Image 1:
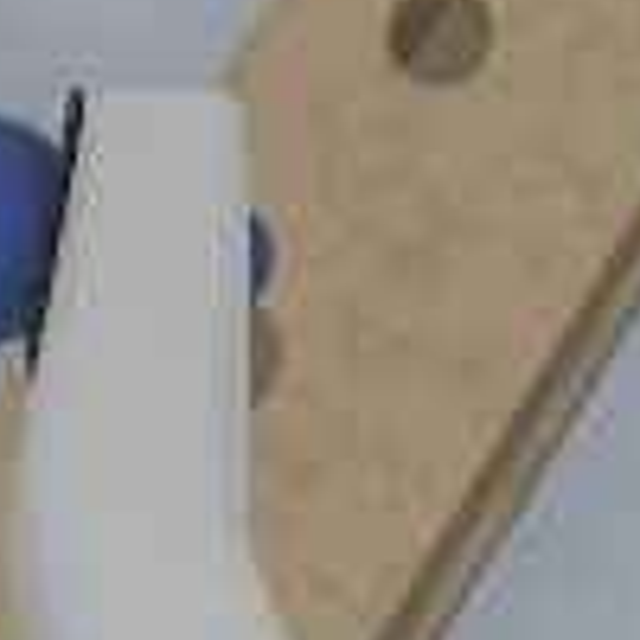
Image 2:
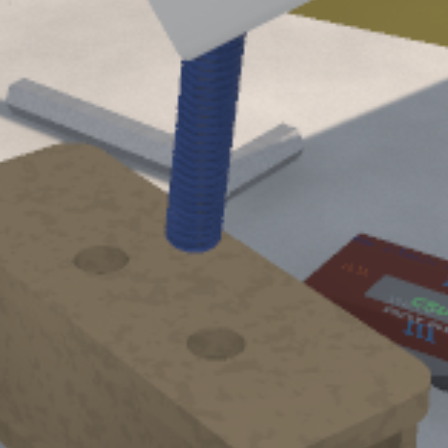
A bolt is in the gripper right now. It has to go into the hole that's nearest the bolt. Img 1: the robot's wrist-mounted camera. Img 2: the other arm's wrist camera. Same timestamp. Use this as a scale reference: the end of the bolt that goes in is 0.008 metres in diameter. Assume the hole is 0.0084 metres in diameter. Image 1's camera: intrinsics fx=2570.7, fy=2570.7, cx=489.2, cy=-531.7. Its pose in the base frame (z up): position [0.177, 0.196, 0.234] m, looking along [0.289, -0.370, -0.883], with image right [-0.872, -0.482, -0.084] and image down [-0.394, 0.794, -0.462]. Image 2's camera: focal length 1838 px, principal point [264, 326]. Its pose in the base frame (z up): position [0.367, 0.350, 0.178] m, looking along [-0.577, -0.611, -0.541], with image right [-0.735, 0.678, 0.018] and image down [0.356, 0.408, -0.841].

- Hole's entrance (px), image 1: [227, 357]
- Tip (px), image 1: [222, 259]
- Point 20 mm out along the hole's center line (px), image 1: [175, 311]
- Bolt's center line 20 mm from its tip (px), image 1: [122, 247]
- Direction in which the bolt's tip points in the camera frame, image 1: [0.22, 0.32, 0.92]
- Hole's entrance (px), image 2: [216, 343]
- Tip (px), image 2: [192, 236]
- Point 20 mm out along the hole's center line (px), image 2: [216, 219]
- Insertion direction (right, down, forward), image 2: [-0.02, 0.84, 0.54]
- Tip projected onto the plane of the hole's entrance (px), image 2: [193, 330]
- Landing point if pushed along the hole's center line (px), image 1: [258, 298]

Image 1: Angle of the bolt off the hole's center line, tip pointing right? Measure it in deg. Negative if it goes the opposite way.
8

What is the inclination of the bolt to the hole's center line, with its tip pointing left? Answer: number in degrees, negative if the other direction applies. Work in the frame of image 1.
-8

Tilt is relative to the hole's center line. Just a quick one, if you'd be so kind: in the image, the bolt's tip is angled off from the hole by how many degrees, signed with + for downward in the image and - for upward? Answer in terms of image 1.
-8°

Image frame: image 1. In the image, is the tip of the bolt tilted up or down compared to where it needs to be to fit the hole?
up

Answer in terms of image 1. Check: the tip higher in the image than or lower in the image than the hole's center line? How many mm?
Higher, 4.3 mm

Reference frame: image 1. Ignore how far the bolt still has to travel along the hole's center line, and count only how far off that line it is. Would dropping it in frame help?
Yes

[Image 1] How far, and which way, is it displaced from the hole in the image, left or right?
2.2 mm right
